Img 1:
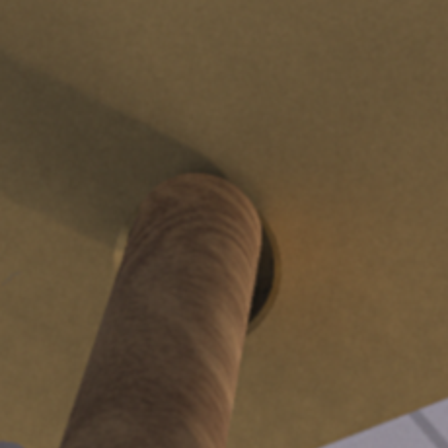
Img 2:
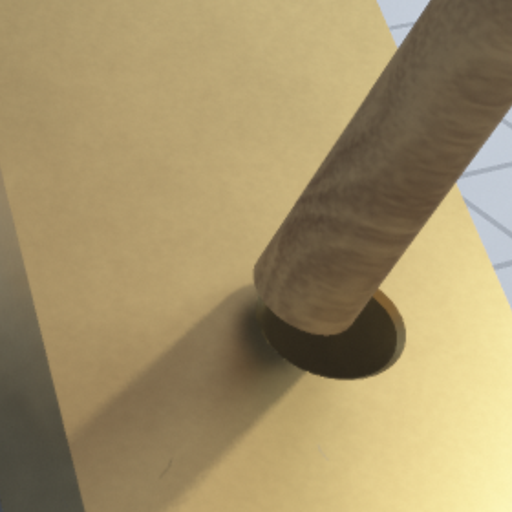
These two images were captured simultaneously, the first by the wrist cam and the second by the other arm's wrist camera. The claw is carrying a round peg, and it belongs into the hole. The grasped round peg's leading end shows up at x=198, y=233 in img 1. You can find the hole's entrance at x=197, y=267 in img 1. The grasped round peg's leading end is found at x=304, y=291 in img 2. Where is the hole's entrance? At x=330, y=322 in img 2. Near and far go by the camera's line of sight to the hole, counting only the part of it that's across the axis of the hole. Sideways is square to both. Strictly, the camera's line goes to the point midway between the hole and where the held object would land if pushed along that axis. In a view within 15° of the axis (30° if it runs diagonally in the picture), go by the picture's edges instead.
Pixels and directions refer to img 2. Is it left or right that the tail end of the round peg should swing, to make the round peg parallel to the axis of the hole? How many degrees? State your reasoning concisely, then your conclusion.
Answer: Leading end at x=304, y=291
30 mm back along its center line: x=470, y=54
If it were straight, that would be at x=394, y=45
The difference has a component of 74.4 px right
At about 12.23 px/mm, that's 74.4 / 12.23 = 6.1 mm
Its tail end leans asin(6.1 / 30) = 12° that way, so its leading end points left
Answer: 12° left

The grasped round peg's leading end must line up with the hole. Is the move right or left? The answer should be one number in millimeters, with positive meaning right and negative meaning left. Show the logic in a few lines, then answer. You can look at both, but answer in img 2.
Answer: Leading end at x=304, y=291, hole at x=330, y=322
Gap along the axis ≈ 2.5 mm
Pushed straight in, it lands at x=298, y=309
Its miss has a component of 35.1 px left
Scale that way ≈ 10.74 px/mm
Offset = 35.1 / 10.74 = 3.3 mm
Answer: 3.3

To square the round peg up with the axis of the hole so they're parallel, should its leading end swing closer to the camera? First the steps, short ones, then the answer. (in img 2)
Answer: If it were straight, the round peg would be seen about 46° from end-on
It's seen about 53° from end-on
Its tail end leans 53 - 46 = 7° farther from the camera, so its leading end points closer to the camera
Answer: No
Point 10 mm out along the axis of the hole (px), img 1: x=176, y=286
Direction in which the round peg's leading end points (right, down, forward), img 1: [0.00, -0.42, 0.91]
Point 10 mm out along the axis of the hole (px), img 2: x=359, y=248
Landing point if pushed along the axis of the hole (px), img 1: x=203, y=229
